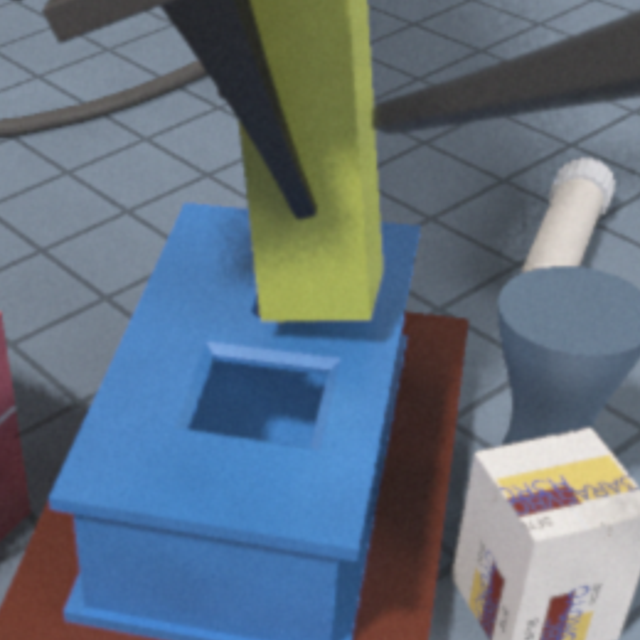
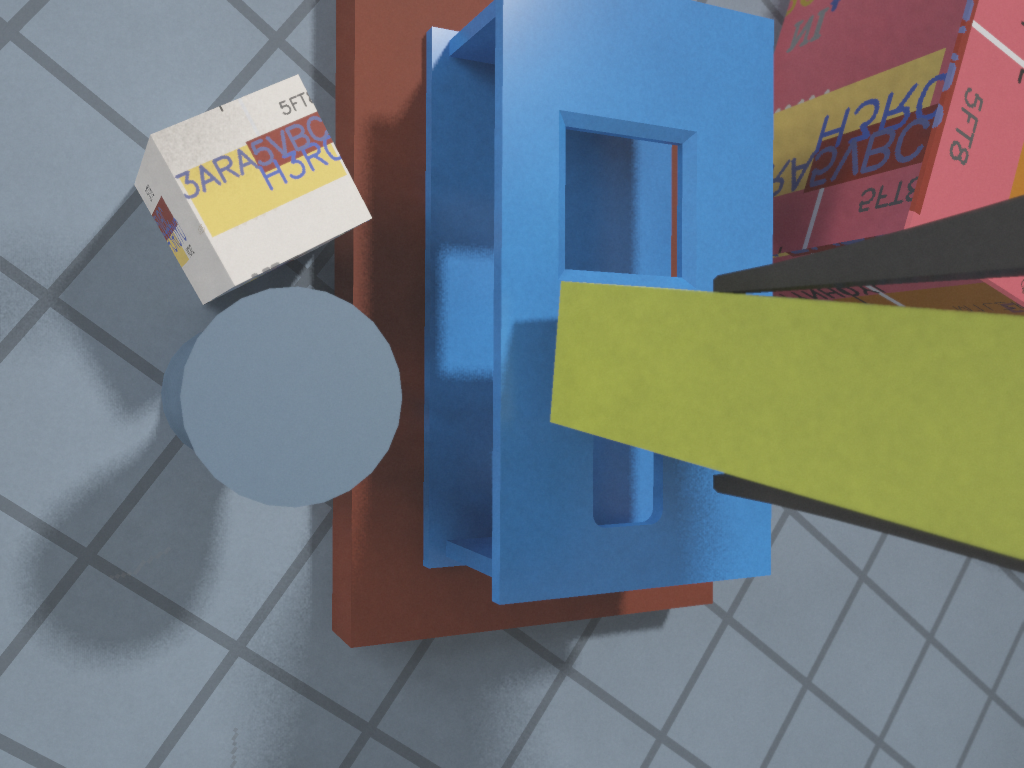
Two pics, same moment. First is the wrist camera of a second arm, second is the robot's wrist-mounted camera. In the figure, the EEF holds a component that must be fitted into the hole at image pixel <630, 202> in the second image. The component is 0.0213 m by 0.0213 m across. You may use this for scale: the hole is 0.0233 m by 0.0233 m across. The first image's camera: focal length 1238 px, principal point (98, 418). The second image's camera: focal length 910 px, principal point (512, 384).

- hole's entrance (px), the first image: (259, 393)
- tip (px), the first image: (323, 296)
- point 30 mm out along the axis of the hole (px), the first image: (262, 263)
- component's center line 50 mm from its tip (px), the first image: (301, 49)
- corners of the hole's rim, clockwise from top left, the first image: (213, 348), (330, 363), (310, 442), (186, 423)
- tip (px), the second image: (608, 352)
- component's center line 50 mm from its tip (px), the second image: (897, 402)
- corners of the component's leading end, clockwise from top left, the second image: (560, 280), (664, 287), (652, 417), (549, 421)
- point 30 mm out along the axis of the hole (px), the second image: (751, 163)
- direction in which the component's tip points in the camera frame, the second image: [-0.56, -0.14, 0.81]
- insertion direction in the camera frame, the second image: [-0.44, 0.00, 0.90]
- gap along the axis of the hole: 6 mm
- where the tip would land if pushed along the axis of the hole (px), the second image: (588, 353)
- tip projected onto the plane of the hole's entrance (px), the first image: (321, 320)
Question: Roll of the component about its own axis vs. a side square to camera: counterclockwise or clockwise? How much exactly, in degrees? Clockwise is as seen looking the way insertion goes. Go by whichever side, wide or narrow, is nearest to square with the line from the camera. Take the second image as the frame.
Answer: counterclockwise, 7°
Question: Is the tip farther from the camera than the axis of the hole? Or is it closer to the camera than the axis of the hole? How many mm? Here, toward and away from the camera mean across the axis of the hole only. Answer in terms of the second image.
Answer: closer, 13 mm
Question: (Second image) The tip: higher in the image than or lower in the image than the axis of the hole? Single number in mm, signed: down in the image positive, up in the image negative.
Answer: 23
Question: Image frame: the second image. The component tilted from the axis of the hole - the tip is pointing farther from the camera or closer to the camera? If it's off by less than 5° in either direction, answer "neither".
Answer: closer
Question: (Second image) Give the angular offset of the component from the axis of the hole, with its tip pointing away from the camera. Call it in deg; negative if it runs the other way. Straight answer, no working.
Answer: -7
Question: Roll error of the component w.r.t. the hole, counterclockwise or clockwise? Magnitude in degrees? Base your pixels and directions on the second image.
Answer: 0°
